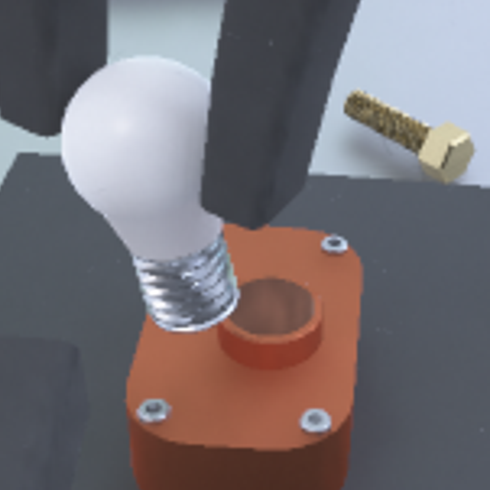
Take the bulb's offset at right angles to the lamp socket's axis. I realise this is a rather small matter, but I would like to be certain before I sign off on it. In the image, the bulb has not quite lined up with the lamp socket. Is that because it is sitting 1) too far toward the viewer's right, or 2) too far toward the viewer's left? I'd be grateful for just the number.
2
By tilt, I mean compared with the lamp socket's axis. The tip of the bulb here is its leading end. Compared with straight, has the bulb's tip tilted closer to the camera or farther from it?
Closer to the camera.
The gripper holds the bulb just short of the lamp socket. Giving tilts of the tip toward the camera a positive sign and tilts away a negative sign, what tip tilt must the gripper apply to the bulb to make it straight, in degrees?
-3°
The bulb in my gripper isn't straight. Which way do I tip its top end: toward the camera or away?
Toward the camera.
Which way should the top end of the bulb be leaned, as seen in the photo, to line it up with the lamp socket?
Right
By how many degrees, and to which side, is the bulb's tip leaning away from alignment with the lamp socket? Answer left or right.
10 degrees, right
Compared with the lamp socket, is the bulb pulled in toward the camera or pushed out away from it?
Pulled in
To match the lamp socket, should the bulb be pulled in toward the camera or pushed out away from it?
Pushed out
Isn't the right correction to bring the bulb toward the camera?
No
